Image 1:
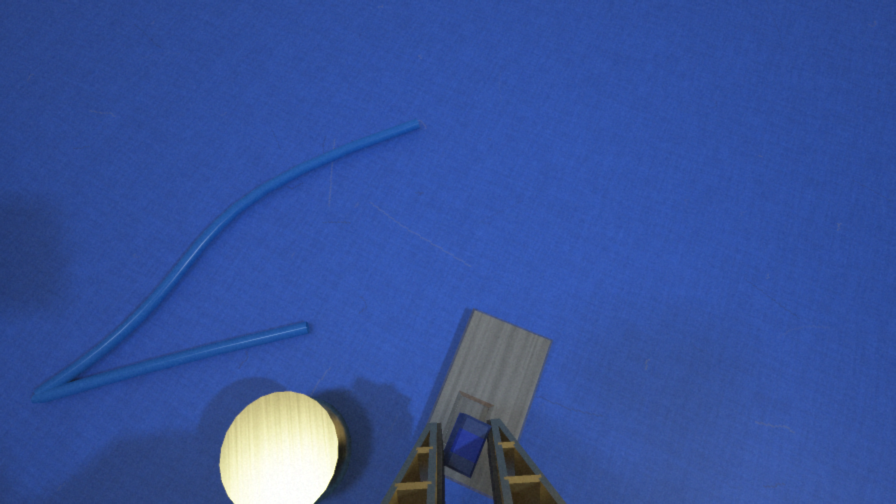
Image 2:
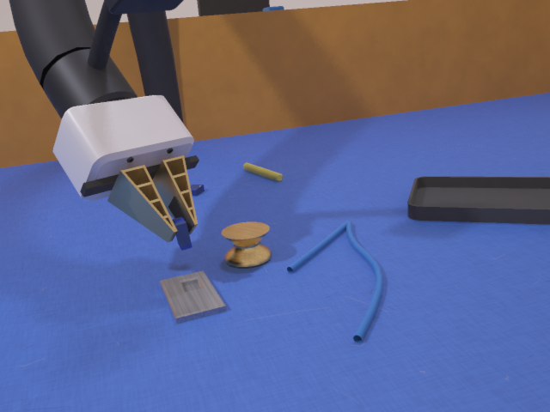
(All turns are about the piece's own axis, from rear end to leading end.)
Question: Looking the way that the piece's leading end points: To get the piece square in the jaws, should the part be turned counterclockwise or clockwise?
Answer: Counterclockwise

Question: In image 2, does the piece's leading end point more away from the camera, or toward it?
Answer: Away
